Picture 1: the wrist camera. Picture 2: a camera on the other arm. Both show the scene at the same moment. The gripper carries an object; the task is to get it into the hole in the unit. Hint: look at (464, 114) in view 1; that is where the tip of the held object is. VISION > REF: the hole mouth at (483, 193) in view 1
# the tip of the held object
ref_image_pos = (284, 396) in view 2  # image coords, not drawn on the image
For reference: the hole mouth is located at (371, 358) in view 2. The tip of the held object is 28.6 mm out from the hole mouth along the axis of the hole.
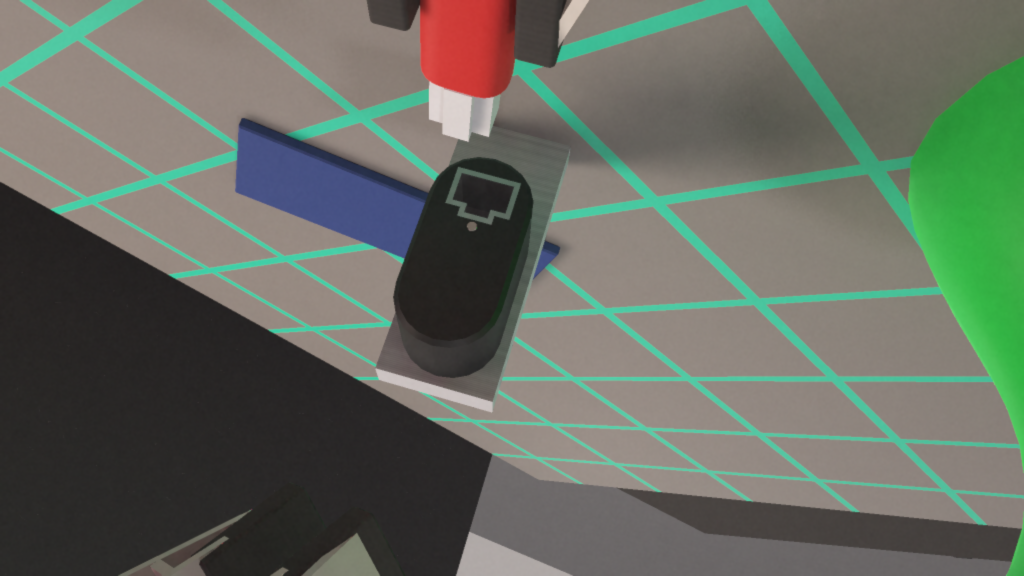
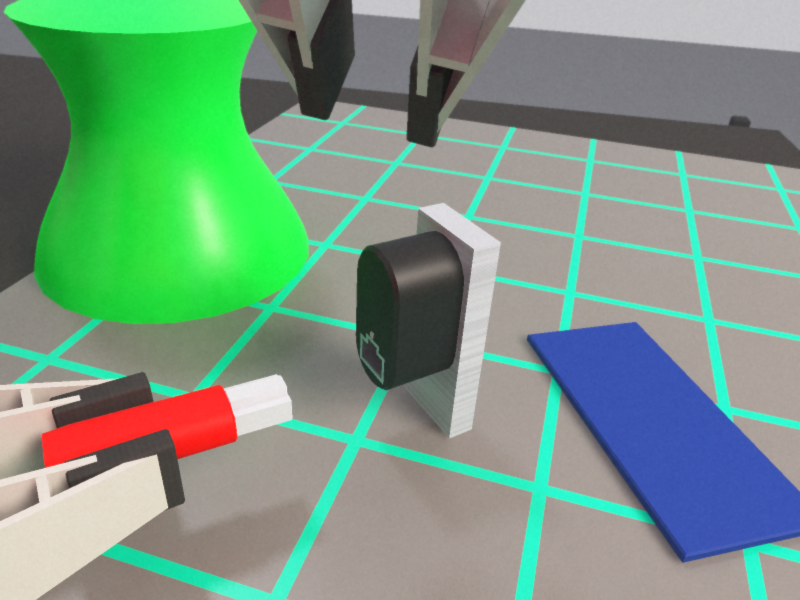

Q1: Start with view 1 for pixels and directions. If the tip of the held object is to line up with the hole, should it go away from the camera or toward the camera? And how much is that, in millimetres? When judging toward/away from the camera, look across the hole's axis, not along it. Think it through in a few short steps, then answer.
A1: View 1: tip at (464, 114), hole at (483, 193)
View 2: tip at (284, 396), hole at (371, 358)
Let g be the gap along the axis, d the offset away from view 1's camera, and s the offset to the right in view 1
s ≈ -3.6 mm
In view 1 it looks 14.7 mm out along the axis: 0.48 g + 0.88 d + 0.02 s = 14.7
In view 2 it looks 25.1 mm out along the axis: 0.92 g + 0.16 d + 0.36 s = 25.1
Solving: g = 28.5 mm, d = 1.3 mm
Answer: 1.3 mm toward

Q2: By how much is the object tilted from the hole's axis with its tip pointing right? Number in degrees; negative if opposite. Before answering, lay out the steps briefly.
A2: Tip at (464, 114)
30 mm back along its center line: (471, 10)
If it were straight, that would be at (460, 7)
The difference has a component of 11.2 px right
At about 6.36 px/mm, that's 11.2 / 6.36 = 1.8 mm
Its rear end leans asin(1.8 / 30) = 3° that way, so its tip points left
Answer: -3

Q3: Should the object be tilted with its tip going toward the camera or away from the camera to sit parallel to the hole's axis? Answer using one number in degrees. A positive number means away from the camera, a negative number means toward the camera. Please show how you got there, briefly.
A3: Tip at (464, 114)
30 mm back along its center line: (471, 10)
If it were straight, that would be at (460, 7)
The difference has a component of 2.6 px toward the camera
At about 5.11 px/mm, that's 2.6 / 5.11 = 0.5 mm
Its rear end leans asin(0.5 / 30) = 1° that way, so its tip points away from the camera
Answer: -1
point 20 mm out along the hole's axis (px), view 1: (483, 143)
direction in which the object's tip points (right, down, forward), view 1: [-0.08, 0.37, 0.92]
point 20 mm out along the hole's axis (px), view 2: (308, 378)
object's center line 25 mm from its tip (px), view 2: (189, 423)
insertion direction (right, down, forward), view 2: [0.86, -0.24, 0.45]
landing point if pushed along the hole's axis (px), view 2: (378, 365)
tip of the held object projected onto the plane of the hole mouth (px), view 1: (466, 188)

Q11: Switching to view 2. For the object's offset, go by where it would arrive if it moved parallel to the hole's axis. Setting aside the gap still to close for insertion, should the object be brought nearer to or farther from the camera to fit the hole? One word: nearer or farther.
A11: farther
